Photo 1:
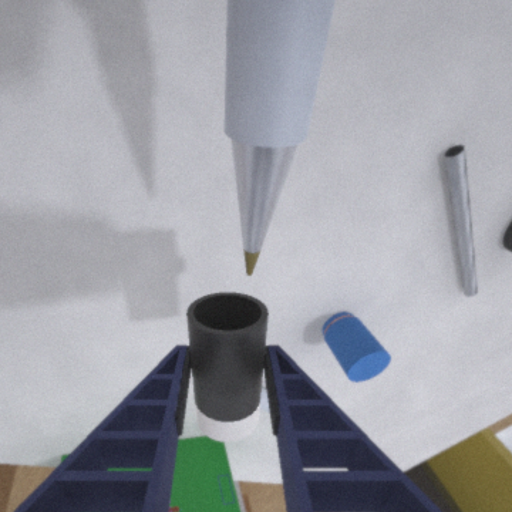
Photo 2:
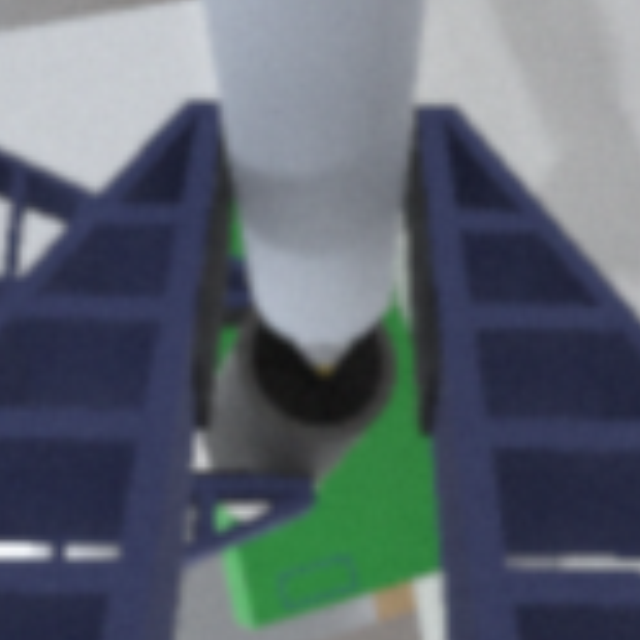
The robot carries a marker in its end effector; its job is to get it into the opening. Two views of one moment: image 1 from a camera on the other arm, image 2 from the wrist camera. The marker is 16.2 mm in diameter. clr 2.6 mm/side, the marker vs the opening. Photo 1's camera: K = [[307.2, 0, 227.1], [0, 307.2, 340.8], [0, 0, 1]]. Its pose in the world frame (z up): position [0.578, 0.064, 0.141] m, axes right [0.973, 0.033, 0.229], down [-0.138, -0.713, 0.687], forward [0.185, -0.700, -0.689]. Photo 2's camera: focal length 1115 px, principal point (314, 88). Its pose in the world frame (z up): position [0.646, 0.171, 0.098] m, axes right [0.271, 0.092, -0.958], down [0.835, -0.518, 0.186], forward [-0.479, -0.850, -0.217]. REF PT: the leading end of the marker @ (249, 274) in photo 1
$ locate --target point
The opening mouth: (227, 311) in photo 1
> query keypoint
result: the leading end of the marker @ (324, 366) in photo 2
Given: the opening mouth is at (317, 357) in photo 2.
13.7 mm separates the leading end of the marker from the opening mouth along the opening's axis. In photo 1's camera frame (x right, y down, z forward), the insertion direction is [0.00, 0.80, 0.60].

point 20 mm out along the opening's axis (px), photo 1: (227, 249)
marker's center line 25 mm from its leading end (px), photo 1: (259, 182)
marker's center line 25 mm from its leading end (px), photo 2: (323, 304)
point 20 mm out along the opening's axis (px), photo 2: (350, 308)
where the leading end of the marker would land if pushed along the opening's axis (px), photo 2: (303, 397)
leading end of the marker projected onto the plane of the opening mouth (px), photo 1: (247, 315)
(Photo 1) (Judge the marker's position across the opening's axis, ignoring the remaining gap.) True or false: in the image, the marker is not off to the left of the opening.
True
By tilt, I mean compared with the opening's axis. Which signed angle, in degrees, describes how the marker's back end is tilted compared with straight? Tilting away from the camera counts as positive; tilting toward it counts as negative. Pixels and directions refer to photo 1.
-14.1°
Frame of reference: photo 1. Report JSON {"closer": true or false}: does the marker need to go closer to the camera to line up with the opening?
{"closer": false}
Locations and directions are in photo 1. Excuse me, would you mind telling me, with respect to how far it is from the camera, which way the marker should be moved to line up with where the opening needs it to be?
Farther from the camera
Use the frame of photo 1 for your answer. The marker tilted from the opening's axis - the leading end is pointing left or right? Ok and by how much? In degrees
2.6° left
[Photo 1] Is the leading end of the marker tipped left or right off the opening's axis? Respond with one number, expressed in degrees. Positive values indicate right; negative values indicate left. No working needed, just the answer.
-2.6
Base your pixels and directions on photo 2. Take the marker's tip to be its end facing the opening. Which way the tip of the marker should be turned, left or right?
It should be turned to the left.
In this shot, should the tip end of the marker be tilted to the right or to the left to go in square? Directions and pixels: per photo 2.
It should be tilted to the left.
